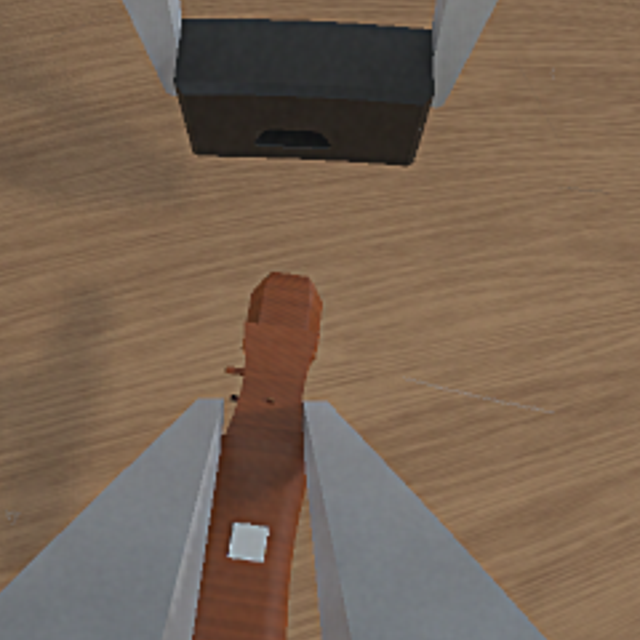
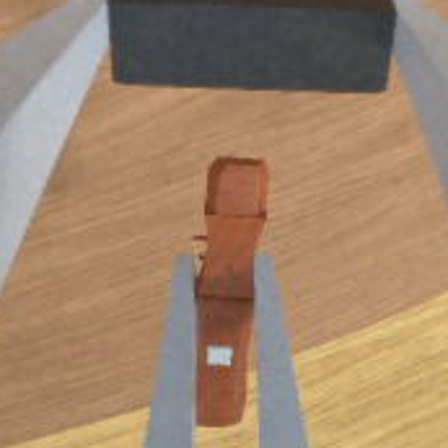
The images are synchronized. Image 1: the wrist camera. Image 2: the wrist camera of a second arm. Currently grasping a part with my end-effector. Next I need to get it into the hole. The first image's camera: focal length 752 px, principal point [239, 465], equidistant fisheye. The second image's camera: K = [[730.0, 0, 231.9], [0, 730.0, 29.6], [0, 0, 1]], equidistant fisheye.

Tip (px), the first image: [289, 279]
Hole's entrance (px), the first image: [292, 139]
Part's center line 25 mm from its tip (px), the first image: [271, 400]
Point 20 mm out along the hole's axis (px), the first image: [287, 229]
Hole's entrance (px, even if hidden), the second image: [239, 44]
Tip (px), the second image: [241, 161]
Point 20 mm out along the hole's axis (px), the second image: [237, 128]
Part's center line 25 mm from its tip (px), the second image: [229, 256]
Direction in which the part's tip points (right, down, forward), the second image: [0.10, -0.95, -0.28]
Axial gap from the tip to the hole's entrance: 29.7 mm
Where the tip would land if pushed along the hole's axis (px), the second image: [244, 41]
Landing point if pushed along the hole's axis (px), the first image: [296, 142]
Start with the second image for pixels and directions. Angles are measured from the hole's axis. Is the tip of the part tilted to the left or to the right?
The tip is tilted to the right.
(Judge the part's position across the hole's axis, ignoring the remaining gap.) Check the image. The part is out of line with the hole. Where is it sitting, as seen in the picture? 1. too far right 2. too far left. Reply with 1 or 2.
1
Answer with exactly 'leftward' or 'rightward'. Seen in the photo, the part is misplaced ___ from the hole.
rightward
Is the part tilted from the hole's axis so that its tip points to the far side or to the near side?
Far side
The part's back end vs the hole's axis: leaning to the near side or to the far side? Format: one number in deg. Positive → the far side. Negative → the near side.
-12
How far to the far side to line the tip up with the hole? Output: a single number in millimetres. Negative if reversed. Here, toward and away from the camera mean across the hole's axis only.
-1.4
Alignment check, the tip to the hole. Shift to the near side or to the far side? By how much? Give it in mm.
1.4 mm to the near side
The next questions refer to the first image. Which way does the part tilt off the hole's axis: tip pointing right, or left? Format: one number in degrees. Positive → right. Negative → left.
5
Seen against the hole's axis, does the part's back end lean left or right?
Left
